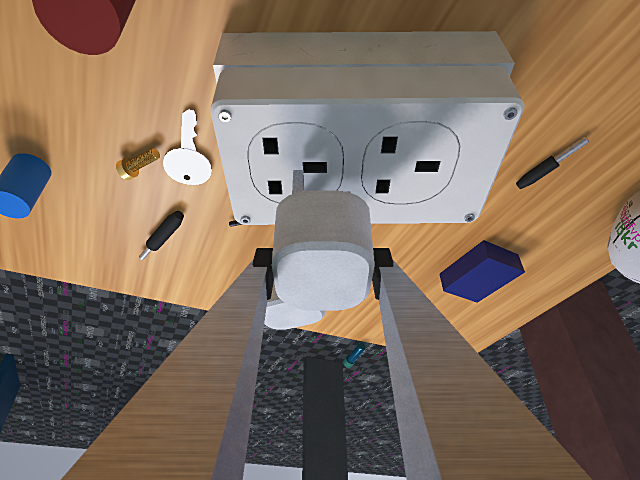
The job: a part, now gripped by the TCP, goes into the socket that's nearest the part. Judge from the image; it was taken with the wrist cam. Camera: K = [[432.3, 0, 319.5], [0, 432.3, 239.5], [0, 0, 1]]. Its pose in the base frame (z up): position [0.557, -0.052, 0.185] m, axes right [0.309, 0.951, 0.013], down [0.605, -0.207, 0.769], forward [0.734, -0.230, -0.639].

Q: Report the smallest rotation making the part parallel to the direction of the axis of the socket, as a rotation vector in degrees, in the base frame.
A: [-1, -2, 0]
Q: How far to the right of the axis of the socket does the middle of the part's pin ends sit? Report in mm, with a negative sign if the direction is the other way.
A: 10.8
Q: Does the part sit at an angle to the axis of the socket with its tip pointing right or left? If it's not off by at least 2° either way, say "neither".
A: neither
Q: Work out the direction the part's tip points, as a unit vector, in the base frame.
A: [-0.03, 0.02, -1.00]
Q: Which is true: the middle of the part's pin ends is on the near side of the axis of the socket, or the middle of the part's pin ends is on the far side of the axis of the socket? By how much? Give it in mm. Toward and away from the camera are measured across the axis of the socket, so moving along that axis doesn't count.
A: Far side, 9.8 mm
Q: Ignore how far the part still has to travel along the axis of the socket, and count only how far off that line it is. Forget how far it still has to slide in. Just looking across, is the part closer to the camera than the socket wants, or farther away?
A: farther away
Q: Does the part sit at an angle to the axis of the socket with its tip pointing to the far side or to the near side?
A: Near side
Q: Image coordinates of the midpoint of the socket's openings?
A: (296, 167)
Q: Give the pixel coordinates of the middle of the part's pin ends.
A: (322, 194)
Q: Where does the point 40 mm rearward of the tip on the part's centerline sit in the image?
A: (322, 274)
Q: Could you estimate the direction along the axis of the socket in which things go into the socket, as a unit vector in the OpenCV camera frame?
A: [-0.01, -0.77, 0.64]
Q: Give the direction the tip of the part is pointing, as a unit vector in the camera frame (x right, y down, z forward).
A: [0.00, -0.79, 0.61]
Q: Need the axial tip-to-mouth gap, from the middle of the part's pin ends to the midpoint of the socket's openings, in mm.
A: 5.2 mm
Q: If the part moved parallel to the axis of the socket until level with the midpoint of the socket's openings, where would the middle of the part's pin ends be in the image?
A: (322, 185)
